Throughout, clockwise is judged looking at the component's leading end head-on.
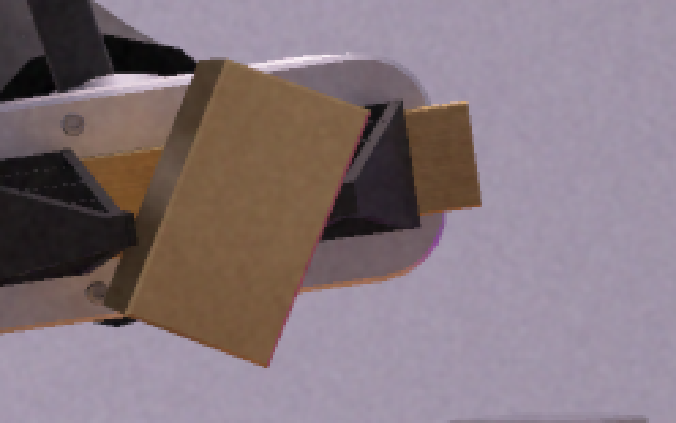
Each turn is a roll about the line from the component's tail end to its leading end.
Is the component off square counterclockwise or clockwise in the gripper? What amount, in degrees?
clockwise, 29°
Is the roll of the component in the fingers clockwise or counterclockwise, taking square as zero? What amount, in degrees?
clockwise, 29°
